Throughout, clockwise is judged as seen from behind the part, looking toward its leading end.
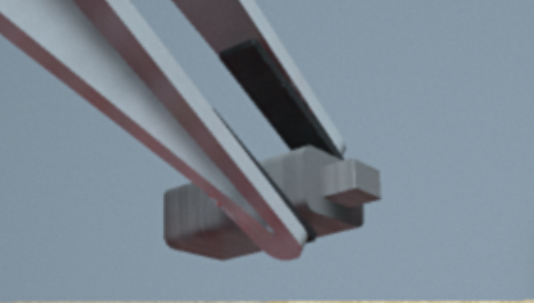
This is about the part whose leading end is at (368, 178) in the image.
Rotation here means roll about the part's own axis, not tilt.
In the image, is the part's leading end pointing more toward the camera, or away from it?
toward
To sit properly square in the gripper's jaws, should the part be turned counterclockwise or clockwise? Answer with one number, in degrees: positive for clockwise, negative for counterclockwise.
-32
